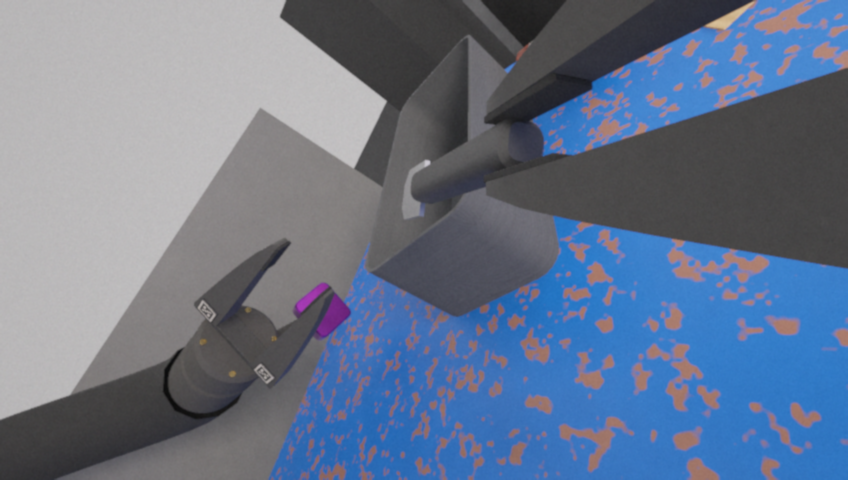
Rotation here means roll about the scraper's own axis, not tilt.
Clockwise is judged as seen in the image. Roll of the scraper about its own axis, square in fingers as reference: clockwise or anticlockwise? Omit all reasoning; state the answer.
Clockwise

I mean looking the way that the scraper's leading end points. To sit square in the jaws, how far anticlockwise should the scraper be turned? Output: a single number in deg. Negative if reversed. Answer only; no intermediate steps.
7
